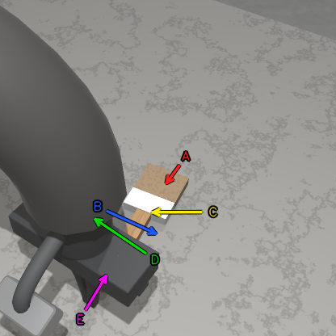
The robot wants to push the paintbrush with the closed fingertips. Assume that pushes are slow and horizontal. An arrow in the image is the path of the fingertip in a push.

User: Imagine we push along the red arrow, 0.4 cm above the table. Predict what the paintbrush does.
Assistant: It slides along with almost no turn.
